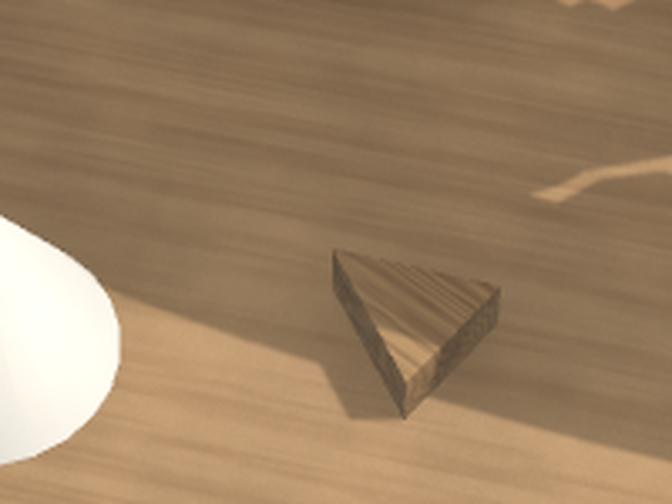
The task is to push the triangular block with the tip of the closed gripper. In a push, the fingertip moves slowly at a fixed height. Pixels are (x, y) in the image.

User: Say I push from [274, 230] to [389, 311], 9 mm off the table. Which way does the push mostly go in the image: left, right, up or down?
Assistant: right

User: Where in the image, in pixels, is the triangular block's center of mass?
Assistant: [412, 324]

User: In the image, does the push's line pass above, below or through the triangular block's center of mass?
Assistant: Through it

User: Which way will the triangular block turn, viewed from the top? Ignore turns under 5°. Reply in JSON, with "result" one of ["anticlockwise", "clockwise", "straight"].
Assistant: {"result": "straight"}
